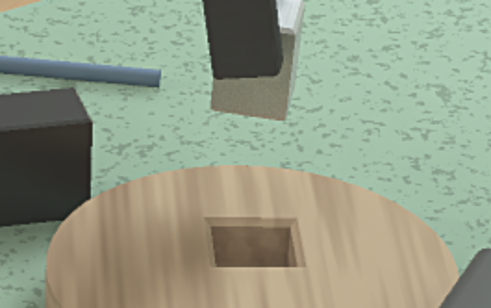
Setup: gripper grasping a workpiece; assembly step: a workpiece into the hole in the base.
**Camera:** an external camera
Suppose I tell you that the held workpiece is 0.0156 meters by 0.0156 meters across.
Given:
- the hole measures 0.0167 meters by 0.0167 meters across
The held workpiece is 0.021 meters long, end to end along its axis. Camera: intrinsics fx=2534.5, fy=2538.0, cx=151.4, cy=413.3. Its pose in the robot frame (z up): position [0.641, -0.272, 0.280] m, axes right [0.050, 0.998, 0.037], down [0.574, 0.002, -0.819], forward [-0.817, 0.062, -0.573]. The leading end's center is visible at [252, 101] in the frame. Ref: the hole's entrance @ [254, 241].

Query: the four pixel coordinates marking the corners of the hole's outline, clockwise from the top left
[210, 220], [290, 221], [298, 263], [216, 263]

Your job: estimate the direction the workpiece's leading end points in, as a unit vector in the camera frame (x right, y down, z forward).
[-0.08, 0.83, 0.56]

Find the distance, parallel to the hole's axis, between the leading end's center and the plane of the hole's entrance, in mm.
22.4 mm

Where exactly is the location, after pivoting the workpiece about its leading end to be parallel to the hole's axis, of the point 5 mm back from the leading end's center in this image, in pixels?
[253, 79]

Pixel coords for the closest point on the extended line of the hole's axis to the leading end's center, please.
[261, 145]

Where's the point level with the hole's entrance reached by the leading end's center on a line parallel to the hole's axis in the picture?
[246, 195]

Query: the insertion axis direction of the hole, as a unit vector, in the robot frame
[0.00, 0.00, -1.00]

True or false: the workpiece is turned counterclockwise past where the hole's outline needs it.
False

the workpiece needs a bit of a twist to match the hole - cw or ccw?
ccw

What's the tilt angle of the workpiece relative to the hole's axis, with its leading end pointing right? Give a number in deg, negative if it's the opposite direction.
-2

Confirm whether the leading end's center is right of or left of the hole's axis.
left

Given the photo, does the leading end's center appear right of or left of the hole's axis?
left

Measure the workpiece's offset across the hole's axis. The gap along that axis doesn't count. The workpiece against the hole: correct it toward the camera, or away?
toward the camera

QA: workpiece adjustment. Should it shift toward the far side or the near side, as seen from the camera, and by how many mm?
Near side, 18.4 mm

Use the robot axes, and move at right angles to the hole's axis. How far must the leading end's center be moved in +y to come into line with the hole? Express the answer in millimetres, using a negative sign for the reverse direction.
+0.2

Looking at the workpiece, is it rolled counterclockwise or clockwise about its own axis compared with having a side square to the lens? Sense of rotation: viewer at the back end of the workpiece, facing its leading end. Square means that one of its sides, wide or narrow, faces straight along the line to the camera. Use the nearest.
clockwise

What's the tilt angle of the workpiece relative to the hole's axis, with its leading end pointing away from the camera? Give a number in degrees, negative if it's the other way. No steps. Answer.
-1
